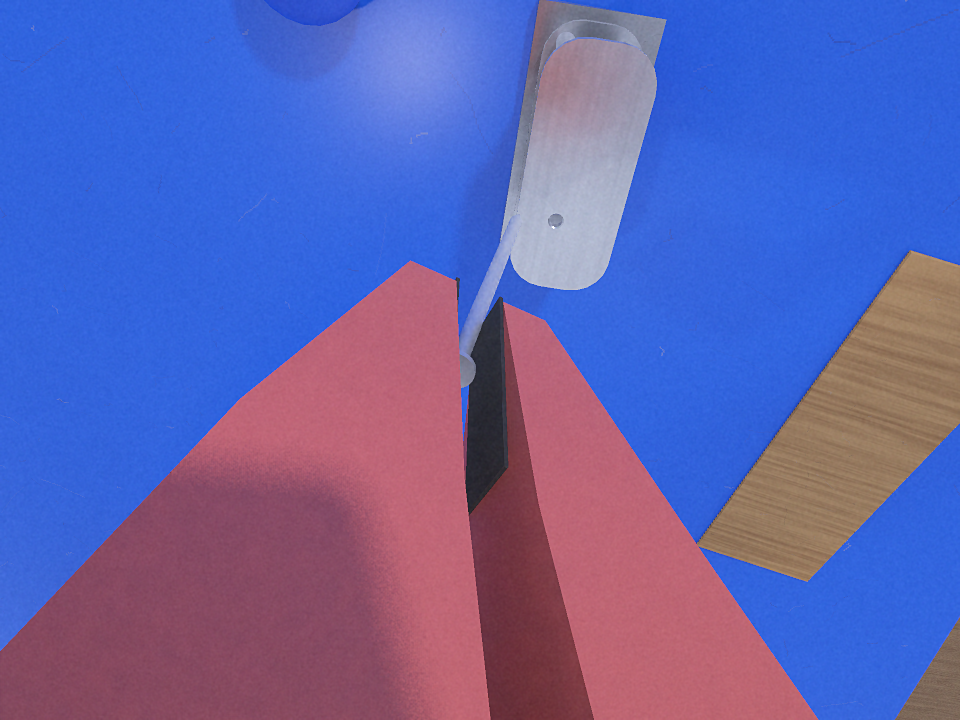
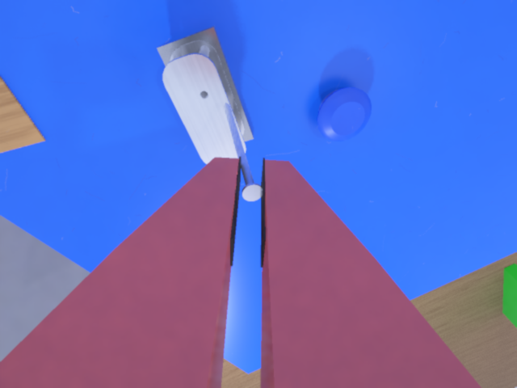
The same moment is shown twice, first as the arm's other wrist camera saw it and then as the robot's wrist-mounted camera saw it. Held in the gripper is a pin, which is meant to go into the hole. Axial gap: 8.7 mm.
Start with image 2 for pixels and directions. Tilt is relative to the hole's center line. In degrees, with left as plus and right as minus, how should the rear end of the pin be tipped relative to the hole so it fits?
+7°

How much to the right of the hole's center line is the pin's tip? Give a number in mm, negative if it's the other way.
10.6

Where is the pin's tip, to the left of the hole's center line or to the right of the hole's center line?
Right

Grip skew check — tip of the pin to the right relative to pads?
No
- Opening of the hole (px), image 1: (555, 221)
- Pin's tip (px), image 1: (518, 214)
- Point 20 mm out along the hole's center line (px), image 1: (556, 257)
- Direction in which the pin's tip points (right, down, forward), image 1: [0.19, -0.53, 0.83]
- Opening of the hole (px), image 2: (204, 95)
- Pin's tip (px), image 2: (225, 103)
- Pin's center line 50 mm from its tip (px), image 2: (242, 159)
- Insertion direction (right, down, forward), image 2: [-0.08, -0.63, 0.78]
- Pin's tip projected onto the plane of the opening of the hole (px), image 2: (226, 96)
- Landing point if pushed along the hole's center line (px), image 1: (520, 200)
